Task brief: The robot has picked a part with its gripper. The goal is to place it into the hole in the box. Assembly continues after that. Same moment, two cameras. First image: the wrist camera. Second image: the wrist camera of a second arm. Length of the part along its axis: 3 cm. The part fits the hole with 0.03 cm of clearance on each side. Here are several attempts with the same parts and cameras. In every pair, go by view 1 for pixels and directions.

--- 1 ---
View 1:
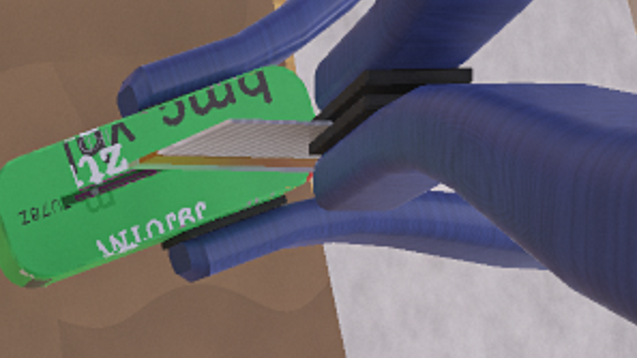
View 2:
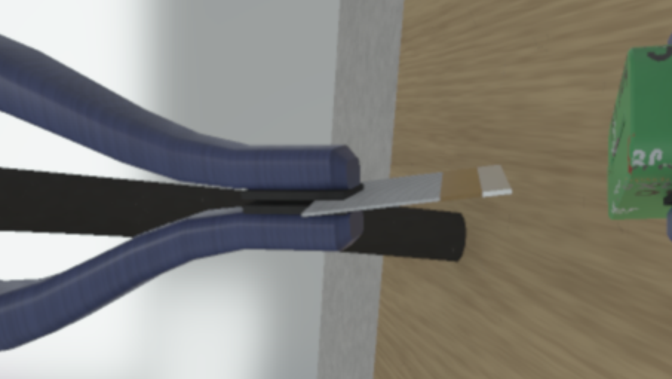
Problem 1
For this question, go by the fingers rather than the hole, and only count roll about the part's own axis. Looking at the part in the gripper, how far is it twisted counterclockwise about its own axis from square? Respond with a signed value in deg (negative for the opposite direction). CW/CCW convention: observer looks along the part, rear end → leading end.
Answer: 1
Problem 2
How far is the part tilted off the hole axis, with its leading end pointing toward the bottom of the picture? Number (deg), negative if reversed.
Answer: -3
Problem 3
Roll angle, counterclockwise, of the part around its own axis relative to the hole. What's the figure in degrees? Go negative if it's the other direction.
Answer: -20

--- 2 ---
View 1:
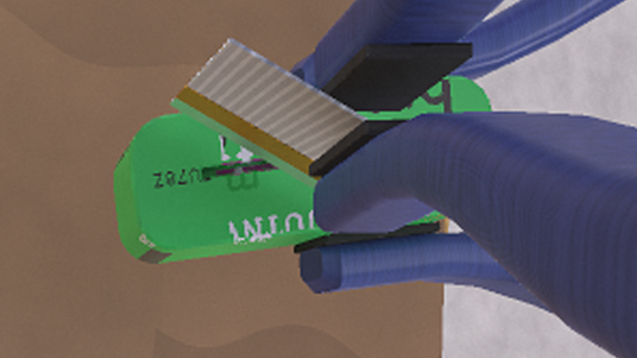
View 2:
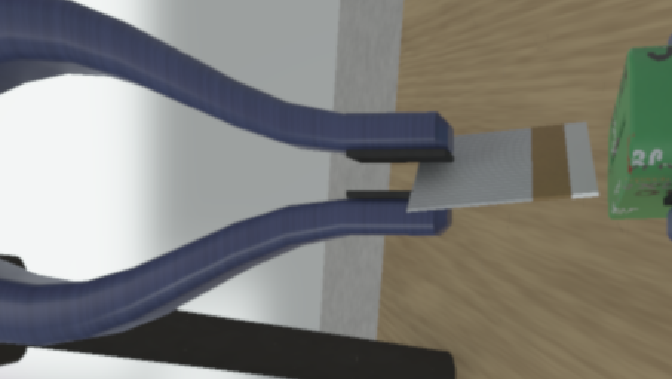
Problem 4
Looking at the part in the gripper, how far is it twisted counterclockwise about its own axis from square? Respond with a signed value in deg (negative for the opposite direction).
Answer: -29
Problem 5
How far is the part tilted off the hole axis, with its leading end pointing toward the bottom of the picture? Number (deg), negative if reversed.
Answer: -3
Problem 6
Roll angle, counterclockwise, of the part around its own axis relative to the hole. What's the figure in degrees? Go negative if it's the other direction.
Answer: -36
